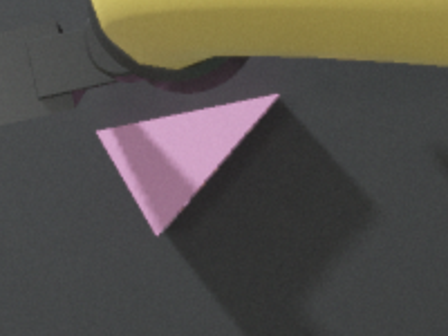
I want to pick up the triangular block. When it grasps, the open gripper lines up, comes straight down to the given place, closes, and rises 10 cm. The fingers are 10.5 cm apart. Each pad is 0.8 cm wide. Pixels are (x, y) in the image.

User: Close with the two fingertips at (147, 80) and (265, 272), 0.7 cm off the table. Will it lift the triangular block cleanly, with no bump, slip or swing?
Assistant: Yes.
